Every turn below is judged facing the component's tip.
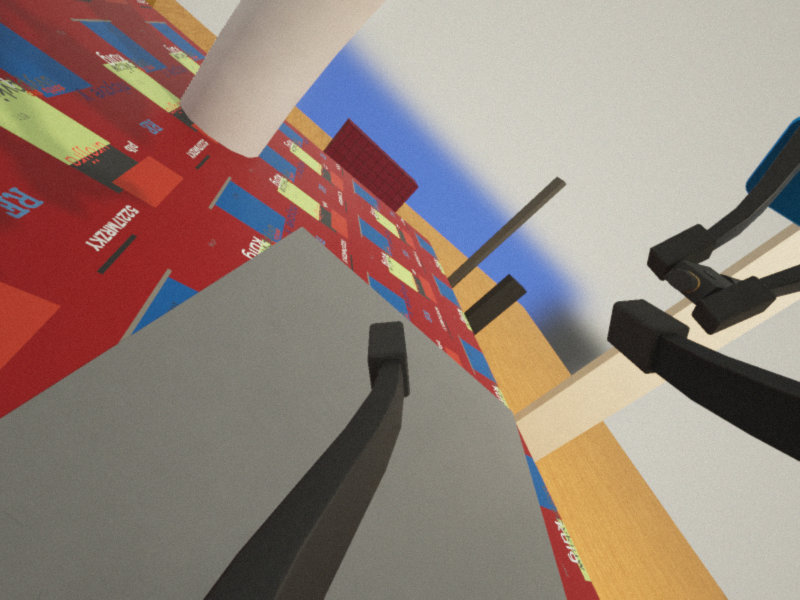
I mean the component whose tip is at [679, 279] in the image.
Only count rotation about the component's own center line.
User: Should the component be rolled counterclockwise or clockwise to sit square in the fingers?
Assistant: clockwise

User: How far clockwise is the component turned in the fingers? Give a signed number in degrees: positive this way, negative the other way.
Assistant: -8
